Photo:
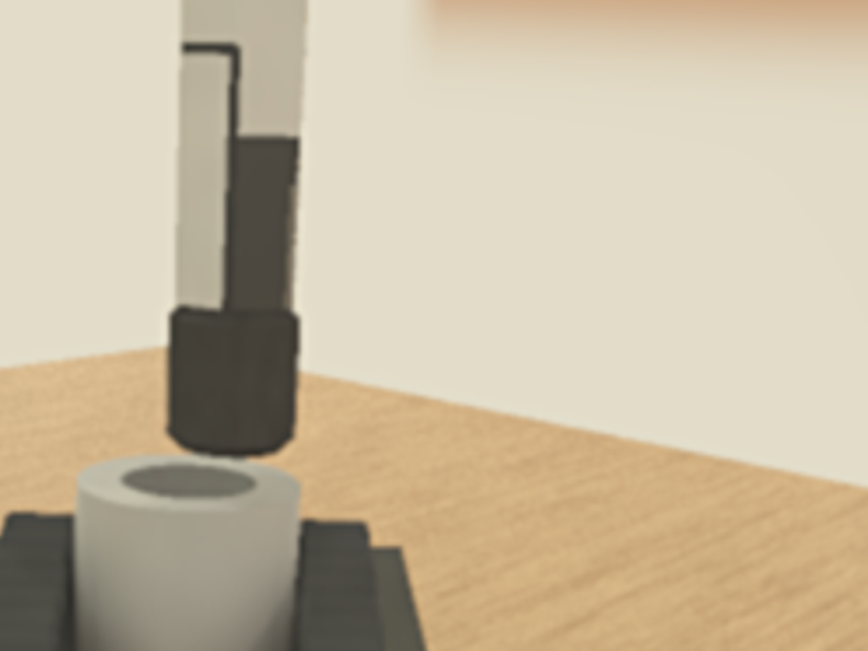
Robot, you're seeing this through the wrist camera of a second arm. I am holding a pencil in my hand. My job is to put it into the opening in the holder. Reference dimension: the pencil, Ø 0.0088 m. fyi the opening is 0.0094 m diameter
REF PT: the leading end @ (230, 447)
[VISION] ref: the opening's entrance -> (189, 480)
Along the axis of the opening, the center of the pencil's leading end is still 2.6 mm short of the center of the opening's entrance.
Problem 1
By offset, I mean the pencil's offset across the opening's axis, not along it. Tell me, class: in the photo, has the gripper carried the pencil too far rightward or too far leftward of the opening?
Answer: It has carried it too far rightward.
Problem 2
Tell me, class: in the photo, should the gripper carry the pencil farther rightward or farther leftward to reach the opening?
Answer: It should carry it farther leftward.
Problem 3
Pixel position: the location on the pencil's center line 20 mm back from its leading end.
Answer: (241, 139)
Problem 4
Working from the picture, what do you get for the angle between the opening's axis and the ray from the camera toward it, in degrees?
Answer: 75°
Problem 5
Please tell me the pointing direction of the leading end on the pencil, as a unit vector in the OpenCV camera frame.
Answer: [-0.04, 0.95, 0.31]
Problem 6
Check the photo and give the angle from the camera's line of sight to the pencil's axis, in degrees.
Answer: 77°
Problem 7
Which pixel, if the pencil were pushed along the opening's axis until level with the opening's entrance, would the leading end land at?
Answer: (228, 484)
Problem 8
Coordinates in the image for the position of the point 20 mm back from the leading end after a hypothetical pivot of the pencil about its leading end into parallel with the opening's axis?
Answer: (242, 140)
